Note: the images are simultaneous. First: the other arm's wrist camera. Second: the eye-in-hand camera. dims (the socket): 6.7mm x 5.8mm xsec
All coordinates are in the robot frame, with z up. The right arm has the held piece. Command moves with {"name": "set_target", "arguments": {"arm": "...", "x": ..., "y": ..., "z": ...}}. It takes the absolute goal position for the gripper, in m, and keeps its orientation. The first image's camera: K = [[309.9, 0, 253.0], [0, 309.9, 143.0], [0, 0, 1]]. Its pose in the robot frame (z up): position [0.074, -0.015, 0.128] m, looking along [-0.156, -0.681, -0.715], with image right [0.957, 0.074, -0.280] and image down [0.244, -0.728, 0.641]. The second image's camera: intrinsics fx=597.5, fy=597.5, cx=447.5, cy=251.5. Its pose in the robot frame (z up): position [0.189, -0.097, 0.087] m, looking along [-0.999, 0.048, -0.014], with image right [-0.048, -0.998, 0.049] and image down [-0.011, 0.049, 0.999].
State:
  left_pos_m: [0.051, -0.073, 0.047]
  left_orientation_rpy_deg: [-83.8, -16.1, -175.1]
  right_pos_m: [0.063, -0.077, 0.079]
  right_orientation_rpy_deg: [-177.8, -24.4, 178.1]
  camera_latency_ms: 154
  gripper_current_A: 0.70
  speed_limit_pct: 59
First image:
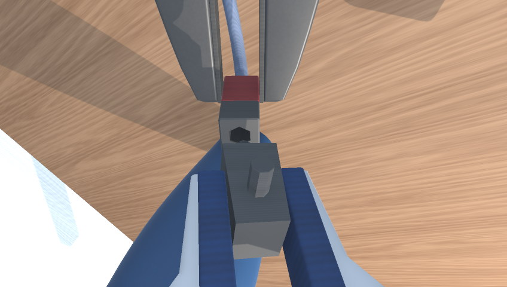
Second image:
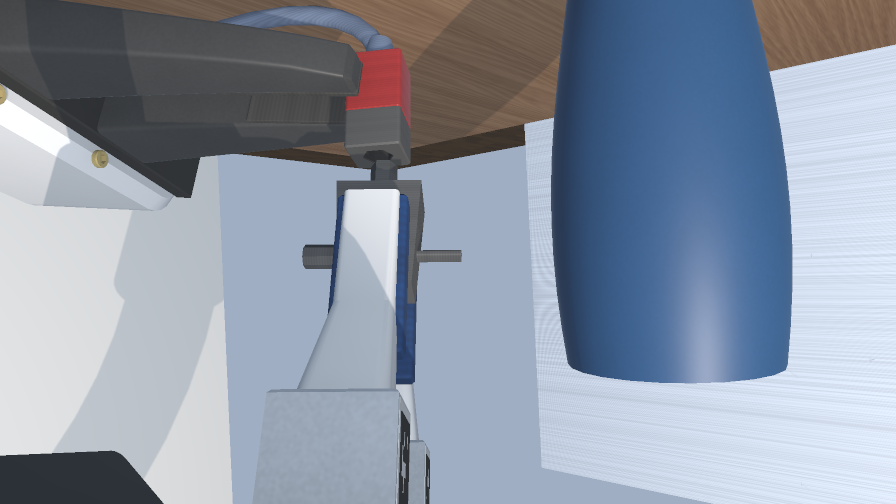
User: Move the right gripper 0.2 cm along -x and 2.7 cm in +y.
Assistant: {"name": "set_target", "arguments": {"arm": "right", "x": 0.061, "y": -0.050, "z": 0.079}}
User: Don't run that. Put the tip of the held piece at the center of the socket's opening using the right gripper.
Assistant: {"name": "set_target", "arguments": {"arm": "right", "x": 0.061, "y": -0.075, "z": 0.076}}
